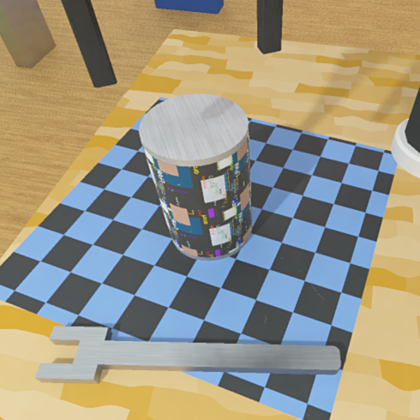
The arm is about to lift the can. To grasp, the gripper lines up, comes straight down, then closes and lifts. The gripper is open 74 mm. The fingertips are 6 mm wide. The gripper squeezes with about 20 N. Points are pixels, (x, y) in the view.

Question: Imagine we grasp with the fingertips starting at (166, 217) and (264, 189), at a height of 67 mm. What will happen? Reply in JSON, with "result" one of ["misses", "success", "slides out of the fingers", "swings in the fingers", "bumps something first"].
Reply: {"result": "slides out of the fingers"}
